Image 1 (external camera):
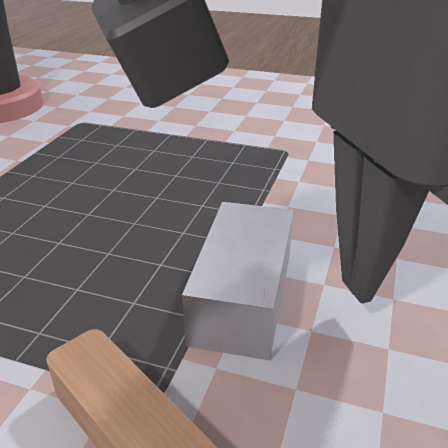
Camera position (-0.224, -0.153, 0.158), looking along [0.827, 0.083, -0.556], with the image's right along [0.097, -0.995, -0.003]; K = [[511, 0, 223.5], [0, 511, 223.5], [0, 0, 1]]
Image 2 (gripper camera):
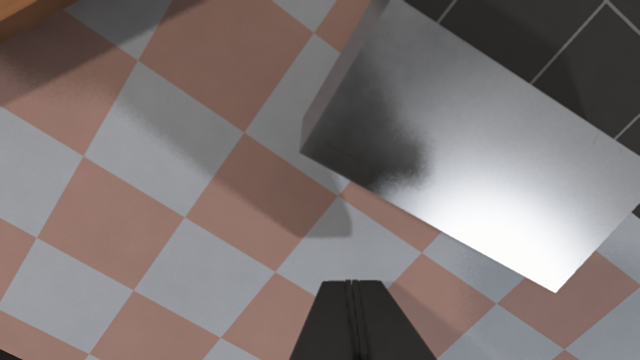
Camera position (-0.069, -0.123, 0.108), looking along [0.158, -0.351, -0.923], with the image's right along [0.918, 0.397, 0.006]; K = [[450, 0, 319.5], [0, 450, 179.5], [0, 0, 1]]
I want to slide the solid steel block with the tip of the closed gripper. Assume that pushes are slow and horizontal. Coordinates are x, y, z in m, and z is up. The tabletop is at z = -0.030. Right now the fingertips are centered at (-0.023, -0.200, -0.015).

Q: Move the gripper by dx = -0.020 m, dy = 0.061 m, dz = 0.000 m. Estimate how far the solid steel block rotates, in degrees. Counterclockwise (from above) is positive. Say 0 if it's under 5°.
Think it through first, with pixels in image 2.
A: The push goes from (351, 286) to (378, 90).
In image 2, it goes mostly up.
The center of mass is at (465, 142).
The push's line passes left of the center of mass.
Pushing up, left of the center of mass, turns it clockwise.
Answer: -35
